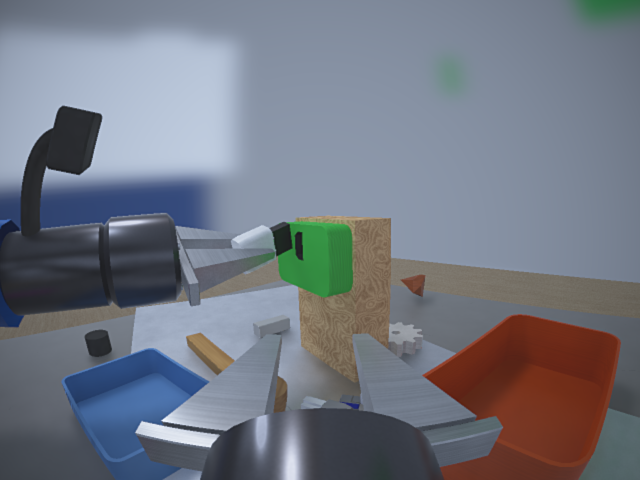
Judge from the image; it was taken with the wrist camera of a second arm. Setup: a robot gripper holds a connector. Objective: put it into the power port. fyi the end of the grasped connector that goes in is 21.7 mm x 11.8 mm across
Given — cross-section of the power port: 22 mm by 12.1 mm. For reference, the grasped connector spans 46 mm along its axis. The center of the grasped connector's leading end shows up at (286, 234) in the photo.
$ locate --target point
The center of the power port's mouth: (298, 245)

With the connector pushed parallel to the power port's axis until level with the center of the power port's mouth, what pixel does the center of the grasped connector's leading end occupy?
(291, 233)
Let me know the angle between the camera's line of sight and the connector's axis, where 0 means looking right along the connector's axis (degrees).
58
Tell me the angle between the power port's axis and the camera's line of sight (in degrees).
61
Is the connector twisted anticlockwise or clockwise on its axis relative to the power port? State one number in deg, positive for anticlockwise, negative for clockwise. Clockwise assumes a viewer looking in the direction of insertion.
-15
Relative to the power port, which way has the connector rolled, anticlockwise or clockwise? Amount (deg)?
15° clockwise
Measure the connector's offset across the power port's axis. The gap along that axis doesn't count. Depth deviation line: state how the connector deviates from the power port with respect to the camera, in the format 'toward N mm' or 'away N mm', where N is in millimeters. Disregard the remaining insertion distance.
away 11 mm
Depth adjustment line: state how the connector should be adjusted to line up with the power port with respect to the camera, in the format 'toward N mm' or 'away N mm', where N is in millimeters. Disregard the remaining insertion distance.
toward 11 mm
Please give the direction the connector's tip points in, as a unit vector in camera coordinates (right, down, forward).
[0.71, -0.38, 0.60]
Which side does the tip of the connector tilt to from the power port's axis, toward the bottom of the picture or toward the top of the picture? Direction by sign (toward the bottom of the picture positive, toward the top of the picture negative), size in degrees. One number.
-17
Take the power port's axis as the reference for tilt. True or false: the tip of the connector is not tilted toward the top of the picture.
False
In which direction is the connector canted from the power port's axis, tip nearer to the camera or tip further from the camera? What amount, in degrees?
6° further
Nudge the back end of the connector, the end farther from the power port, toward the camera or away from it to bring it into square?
Away from it
